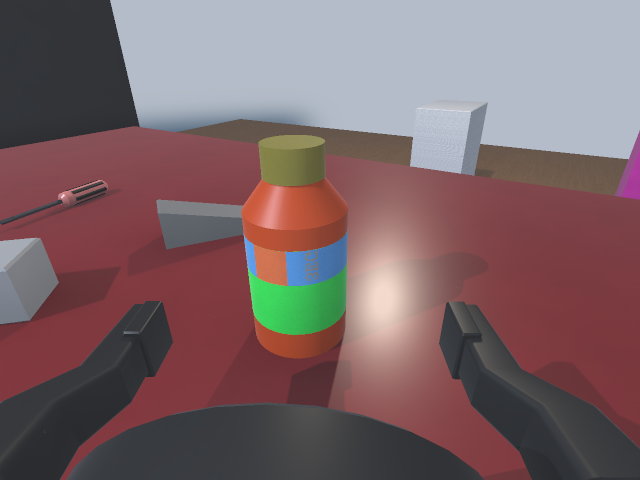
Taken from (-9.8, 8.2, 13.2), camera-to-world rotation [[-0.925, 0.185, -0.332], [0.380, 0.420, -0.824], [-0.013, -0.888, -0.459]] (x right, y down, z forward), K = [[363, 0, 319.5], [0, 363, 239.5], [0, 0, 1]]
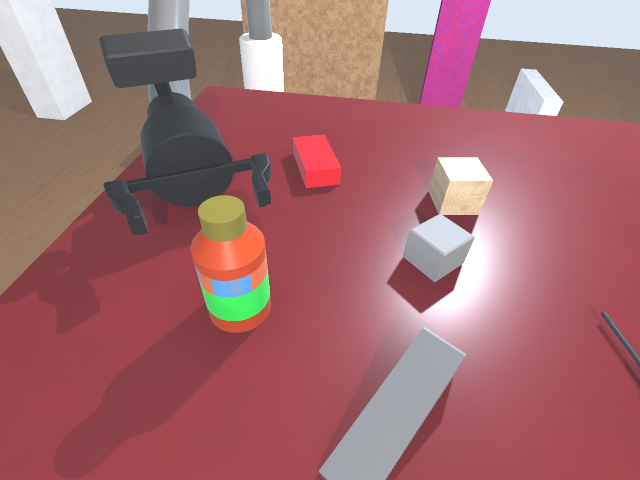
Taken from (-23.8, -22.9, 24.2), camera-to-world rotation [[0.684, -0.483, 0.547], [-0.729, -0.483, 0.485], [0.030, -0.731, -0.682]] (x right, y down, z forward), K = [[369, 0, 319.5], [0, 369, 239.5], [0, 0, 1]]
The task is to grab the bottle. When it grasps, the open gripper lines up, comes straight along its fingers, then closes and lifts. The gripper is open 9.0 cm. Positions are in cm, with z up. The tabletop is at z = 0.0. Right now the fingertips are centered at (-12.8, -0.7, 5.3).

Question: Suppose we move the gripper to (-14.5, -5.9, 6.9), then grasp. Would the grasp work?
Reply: Yes.

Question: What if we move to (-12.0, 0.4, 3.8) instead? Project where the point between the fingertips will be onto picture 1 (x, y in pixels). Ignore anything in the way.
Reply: (293, 385)

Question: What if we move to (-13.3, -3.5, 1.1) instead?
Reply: (295, 355)

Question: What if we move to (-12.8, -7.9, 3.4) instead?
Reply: (257, 266)

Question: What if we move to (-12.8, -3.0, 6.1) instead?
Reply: (281, 266)
